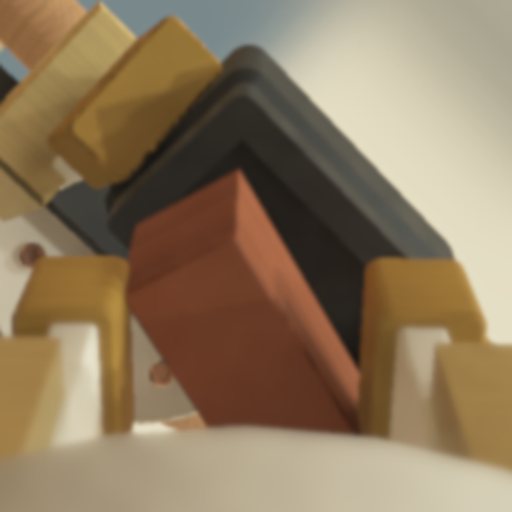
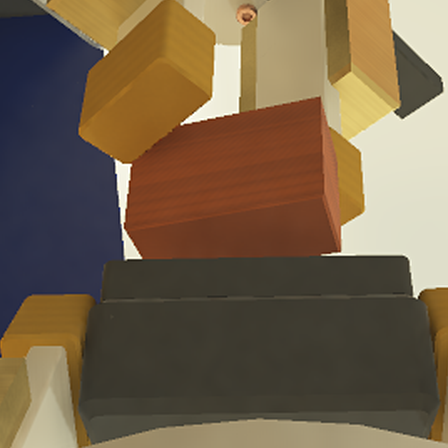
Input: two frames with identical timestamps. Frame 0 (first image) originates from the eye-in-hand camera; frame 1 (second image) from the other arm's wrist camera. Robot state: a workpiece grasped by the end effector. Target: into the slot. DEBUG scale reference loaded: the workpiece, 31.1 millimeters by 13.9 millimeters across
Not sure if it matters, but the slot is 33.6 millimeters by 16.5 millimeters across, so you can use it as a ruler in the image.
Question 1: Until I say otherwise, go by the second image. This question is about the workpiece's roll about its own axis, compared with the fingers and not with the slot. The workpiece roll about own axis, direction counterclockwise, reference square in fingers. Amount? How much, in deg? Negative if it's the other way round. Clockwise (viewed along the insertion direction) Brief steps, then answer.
Across its leading end, its midline runs from (142, 257) to (330, 226)
Square in the fingers, that would run from (171, 283) to (307, 195)
So it's rolled about 30° counterclockwise
Answer: 30

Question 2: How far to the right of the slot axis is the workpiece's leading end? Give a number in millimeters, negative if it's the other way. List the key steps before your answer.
Leading end at (234, 242), slot at (257, 308)
Gap along the axis ≈ 10.7 mm
Pushed straight in, it lands at (234, 299)
Its miss has a component of 22.6 px left
Scale that way ≈ 6.72 px/mm
Offset = 22.6 / 6.72 = 3.4 mm
Answer: -3.4

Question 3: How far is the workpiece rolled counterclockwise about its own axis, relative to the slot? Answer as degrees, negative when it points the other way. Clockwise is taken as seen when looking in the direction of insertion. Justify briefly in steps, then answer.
Across its leading end, its midline runs from (142, 257) to (330, 226)
Matched to the slot, that would run from (136, 242) to (332, 242)
So it's rolled about 15° clockwise
Answer: -15

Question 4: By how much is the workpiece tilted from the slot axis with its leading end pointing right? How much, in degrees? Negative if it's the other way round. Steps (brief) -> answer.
Leading end at (234, 242)
20 mm back along its center line: (237, 148)
If it were straight, that would be at (234, 146)
The difference has a component of 3.0 px right
At about 6.03 px/mm, that's 3.0 / 6.03 = 0.5 mm
Its tail end leans asin(0.5 / 20) = 1° that way, so its leading end points left
Answer: -1

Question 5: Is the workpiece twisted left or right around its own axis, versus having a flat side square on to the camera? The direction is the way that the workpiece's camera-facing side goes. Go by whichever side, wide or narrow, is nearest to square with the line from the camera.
left

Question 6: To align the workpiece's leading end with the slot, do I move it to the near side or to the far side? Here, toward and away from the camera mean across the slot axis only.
far side

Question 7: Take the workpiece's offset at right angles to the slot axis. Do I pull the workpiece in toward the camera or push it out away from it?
Push it out away from the camera, 2.5 mm.
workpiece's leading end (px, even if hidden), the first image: (251, 301)
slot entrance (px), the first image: (286, 273)
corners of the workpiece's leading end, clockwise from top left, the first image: (142, 225), (237, 173), (356, 374), (265, 418)
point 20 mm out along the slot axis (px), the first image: (285, 340)
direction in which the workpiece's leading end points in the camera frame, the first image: [0.06, -0.44, 0.90]
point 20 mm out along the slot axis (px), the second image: (255, 206)
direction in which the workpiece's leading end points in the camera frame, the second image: [-0.01, 0.85, -0.53]
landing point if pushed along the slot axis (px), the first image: (254, 268)
